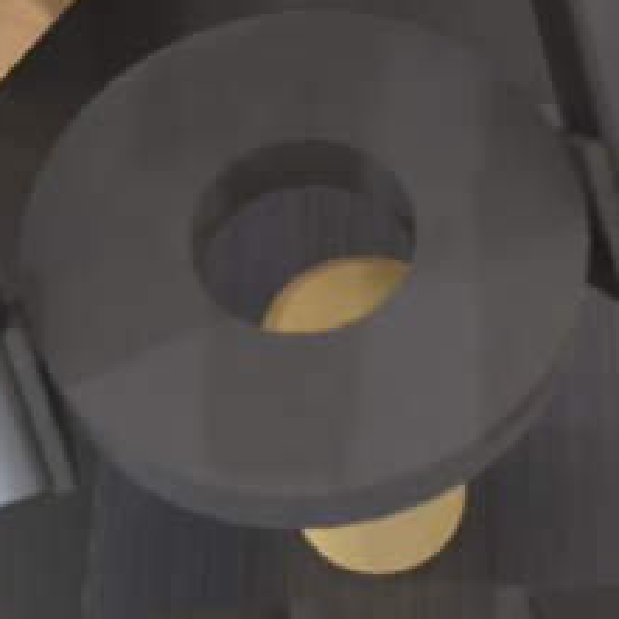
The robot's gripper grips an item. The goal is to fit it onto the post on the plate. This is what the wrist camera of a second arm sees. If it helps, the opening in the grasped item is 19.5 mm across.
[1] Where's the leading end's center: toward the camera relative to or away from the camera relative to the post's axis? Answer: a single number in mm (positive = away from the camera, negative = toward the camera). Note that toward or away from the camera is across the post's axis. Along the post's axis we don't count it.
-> 4.0
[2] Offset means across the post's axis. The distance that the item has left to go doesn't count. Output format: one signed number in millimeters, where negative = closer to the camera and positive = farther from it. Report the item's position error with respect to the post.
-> 4.0
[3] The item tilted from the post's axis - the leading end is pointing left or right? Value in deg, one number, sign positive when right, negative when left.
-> -0.8
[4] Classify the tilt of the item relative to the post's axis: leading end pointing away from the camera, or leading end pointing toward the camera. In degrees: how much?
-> toward, 0.1 degrees
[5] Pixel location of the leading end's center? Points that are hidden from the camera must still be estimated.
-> (308,276)
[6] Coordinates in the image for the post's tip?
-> (359,332)
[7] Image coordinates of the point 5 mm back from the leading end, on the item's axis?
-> (304,246)
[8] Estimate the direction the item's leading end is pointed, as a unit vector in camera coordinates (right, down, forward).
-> [0.05, 0.50, 0.86]
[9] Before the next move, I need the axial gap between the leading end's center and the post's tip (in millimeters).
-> 4.4 mm
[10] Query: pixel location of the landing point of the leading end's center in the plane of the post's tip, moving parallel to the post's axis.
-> (312,301)
